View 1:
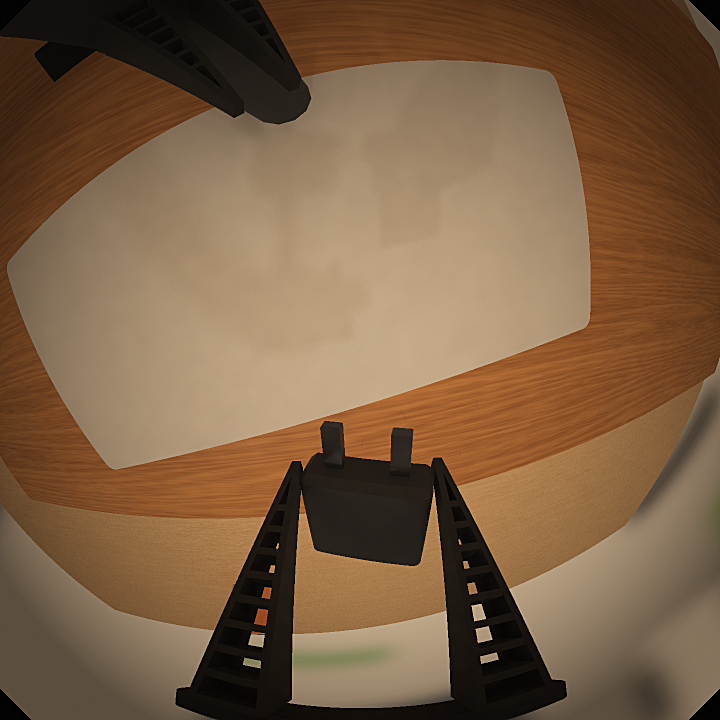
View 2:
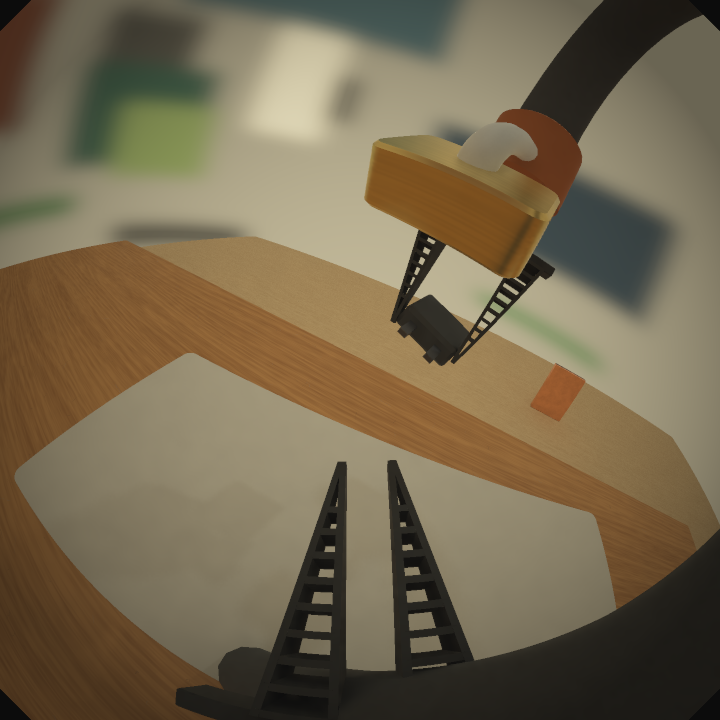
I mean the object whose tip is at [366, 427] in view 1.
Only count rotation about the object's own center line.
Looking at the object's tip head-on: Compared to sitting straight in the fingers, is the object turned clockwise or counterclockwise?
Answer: Clockwise
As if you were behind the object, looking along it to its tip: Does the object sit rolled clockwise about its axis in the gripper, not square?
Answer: No
